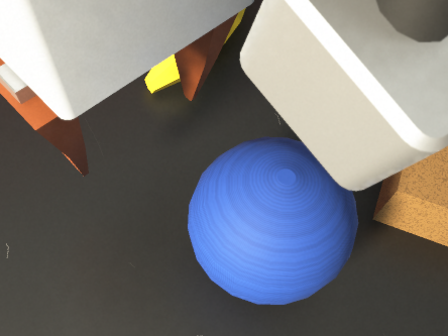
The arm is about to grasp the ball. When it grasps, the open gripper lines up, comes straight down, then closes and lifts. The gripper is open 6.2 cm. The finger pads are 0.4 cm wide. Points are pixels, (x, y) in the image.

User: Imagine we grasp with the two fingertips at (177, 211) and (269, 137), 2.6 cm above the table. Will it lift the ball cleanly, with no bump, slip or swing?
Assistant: No.
